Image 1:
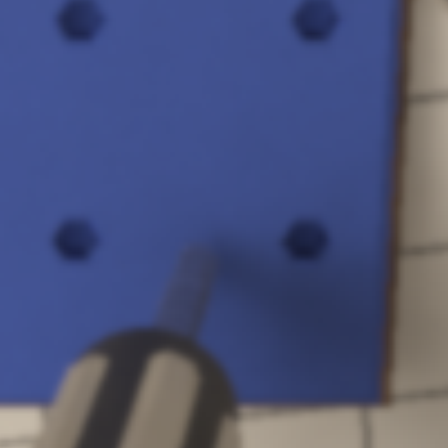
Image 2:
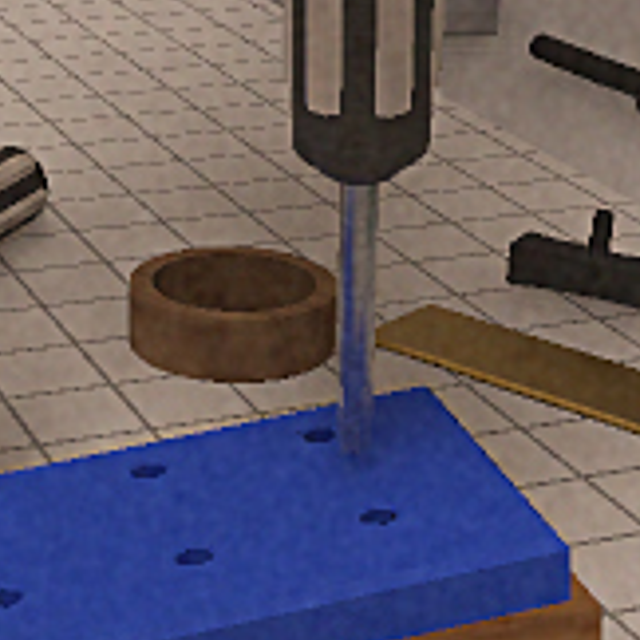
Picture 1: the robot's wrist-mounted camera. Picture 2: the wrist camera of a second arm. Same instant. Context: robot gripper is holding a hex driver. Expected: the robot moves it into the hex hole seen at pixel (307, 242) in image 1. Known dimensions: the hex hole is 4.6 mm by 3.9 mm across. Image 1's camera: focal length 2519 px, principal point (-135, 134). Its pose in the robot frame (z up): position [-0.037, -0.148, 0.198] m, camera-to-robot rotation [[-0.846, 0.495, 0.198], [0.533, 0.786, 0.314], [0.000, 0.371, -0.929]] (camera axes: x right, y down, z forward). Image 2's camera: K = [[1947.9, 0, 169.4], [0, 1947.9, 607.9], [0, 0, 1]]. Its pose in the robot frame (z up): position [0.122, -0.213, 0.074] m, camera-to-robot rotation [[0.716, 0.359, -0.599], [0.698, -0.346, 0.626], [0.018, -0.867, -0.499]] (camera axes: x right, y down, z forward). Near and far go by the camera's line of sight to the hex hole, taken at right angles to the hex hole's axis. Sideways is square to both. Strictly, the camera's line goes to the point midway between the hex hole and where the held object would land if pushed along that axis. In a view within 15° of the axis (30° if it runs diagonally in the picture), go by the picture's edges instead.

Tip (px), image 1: (197, 262)
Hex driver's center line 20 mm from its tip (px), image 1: (176, 327)
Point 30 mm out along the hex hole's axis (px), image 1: (366, 340)
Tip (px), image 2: (353, 444)
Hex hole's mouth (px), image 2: (319, 432)
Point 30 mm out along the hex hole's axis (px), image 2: (301, 206)
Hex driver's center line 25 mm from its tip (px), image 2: (357, 270)
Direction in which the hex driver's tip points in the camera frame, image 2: [0.05, 0.72, 0.69]
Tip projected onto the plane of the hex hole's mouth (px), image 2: (355, 469)
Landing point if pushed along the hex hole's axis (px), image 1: (192, 251)
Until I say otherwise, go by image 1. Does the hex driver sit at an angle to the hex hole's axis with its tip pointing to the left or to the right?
Right
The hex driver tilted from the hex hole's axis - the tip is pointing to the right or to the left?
Right
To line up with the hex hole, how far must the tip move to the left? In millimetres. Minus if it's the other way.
-10.5
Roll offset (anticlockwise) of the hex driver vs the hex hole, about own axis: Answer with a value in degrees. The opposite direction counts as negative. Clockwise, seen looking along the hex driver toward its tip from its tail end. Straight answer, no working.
0
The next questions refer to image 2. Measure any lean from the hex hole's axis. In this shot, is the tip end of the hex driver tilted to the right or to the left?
It's tilted to the left.
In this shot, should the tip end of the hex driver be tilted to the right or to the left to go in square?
It should be tilted to the right.
